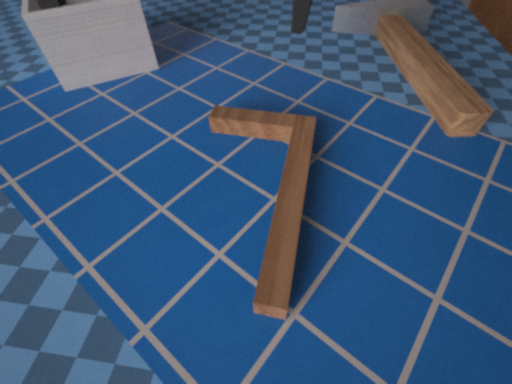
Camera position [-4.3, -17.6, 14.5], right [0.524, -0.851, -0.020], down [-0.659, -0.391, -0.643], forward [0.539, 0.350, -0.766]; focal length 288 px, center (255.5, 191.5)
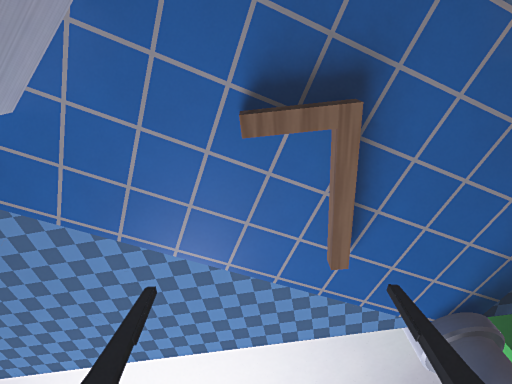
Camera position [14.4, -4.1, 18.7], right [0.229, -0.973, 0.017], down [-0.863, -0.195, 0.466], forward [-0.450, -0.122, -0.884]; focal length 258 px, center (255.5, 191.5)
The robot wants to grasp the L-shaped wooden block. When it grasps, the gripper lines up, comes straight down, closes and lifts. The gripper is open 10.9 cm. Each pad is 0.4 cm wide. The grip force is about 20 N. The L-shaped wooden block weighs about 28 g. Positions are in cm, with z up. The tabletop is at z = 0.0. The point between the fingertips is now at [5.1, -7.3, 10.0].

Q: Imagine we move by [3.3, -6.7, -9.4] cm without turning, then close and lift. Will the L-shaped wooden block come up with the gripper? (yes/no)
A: yes

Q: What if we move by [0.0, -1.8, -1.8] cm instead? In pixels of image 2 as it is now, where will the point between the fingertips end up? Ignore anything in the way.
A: [302, 267]

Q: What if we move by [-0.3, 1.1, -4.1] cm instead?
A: [248, 235]

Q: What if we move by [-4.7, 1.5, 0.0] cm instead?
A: [223, 343]

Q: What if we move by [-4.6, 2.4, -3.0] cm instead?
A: [214, 294]

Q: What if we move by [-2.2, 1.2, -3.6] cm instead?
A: [240, 263]

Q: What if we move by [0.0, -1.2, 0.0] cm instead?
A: [297, 291]

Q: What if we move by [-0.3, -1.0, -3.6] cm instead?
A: [283, 246]
